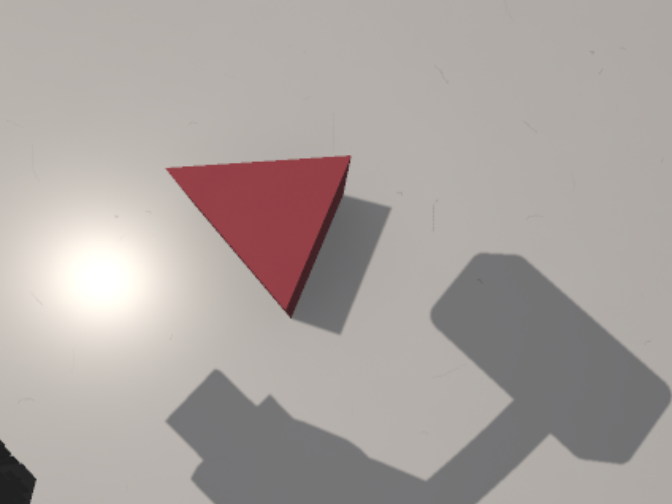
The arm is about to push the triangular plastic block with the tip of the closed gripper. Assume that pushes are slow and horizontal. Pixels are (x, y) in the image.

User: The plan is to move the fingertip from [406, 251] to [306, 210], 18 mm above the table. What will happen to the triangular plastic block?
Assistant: It slides, and turns counterclockwise by about 25° (seen from above).
